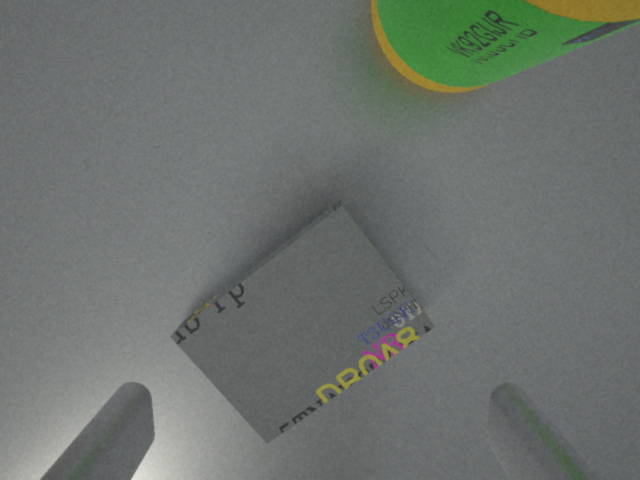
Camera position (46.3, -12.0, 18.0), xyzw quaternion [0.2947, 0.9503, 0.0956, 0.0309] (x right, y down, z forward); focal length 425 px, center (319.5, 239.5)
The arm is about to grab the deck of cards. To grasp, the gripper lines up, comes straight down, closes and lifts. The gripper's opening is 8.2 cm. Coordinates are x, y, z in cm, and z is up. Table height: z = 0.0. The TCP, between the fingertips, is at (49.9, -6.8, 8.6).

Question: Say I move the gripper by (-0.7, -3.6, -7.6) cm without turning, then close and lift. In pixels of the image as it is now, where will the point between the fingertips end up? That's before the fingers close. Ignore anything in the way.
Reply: (286, 227)

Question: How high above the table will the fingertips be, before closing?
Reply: 0.9 cm

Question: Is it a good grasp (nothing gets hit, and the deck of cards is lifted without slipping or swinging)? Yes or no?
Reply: No

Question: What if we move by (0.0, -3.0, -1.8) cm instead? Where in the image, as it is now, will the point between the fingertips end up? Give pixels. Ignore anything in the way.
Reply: (258, 294)
